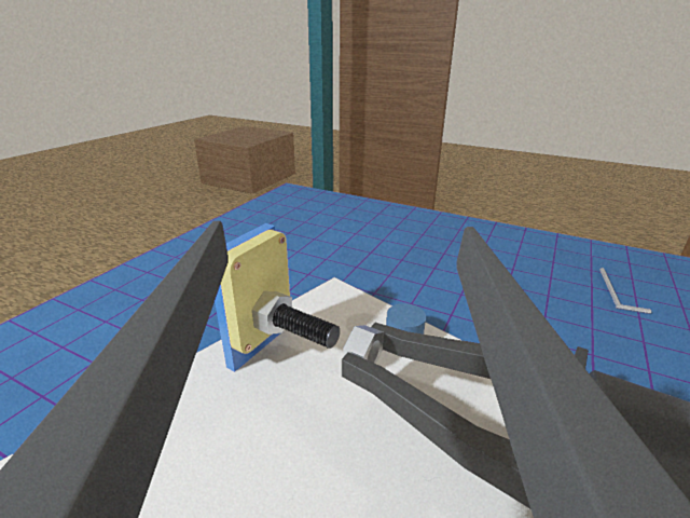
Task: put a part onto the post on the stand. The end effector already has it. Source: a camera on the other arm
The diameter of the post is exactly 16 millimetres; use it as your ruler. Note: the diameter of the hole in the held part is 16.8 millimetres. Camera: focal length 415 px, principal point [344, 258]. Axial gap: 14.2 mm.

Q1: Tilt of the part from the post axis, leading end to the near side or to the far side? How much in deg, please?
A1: 1 deg to the near side
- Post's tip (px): [334, 337]
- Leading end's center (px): [353, 345]
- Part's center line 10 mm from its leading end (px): [368, 351]
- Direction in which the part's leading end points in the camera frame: [-0.86, -0.26, 0.45]
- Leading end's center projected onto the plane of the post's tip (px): [334, 337]
